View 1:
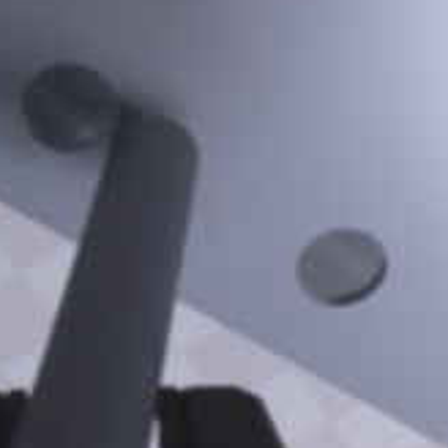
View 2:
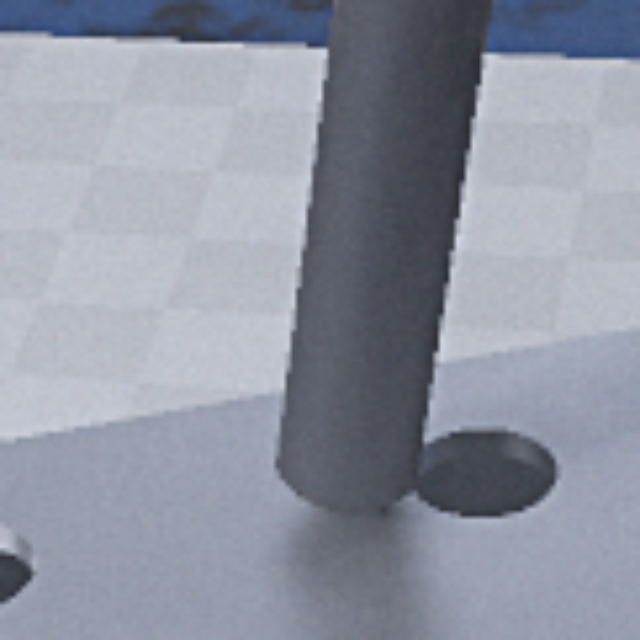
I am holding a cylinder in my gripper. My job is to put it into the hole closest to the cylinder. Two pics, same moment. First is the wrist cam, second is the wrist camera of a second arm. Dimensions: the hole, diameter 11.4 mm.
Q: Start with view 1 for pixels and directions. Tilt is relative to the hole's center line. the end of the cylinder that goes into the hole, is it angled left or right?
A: right

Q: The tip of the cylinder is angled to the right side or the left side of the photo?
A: It is angled to the right side.

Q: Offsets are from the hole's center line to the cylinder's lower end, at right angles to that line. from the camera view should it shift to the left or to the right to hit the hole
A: to the left

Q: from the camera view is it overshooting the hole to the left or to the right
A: to the right

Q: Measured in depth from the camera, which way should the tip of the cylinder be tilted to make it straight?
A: Toward the camera

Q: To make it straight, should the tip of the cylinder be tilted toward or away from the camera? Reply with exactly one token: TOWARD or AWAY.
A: TOWARD

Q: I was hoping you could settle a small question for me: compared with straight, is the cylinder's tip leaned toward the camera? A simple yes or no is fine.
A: No

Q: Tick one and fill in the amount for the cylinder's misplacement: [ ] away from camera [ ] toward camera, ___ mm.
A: Away from camera, 5.5 mm
